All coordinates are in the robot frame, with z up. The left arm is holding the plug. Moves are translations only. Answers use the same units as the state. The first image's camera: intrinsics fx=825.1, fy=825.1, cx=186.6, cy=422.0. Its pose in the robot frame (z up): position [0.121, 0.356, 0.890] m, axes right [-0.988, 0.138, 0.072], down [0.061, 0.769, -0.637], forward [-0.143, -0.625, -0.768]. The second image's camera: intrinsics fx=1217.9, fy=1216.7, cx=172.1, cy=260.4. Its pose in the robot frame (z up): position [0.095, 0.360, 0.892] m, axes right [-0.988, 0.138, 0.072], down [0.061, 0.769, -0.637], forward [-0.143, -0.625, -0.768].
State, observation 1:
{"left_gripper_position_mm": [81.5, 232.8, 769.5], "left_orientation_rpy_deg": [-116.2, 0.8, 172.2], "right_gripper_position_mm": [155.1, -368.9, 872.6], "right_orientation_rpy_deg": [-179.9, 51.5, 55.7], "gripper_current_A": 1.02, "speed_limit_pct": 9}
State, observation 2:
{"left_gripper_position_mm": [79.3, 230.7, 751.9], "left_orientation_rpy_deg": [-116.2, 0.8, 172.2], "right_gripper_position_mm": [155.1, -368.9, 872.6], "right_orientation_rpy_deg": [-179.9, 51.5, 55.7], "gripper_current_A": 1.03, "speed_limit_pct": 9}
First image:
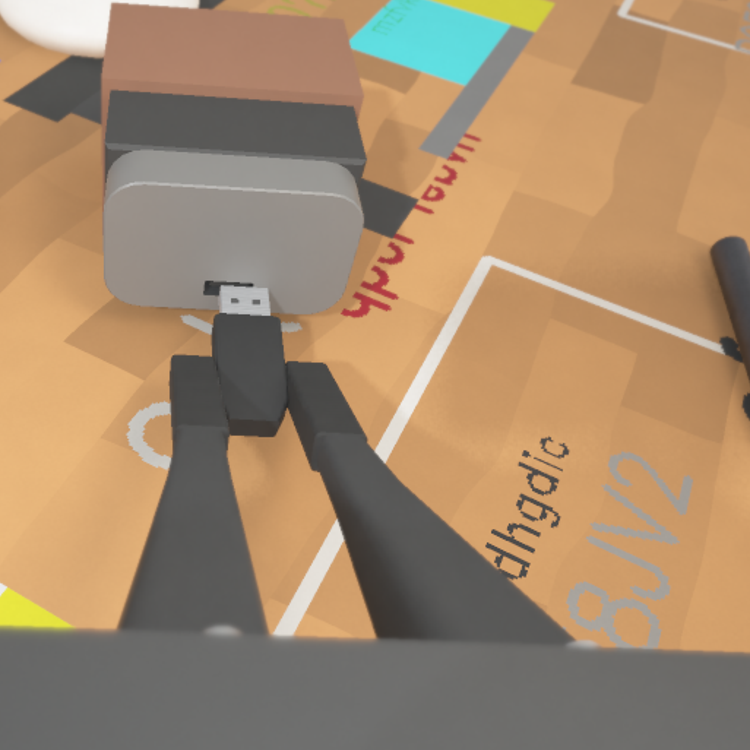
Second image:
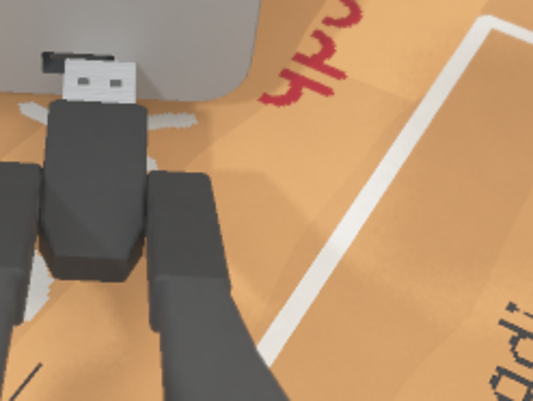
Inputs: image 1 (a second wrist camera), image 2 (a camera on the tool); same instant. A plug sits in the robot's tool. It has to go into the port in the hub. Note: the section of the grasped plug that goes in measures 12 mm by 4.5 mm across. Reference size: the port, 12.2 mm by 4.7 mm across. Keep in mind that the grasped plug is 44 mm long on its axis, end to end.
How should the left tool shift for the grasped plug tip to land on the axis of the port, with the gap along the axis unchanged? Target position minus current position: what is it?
[3.8, -0.5, 0.9]
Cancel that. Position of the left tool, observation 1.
[81.5, 232.8, 769.5]
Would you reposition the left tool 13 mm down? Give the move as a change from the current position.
[0.0, 0.0, -13.0]
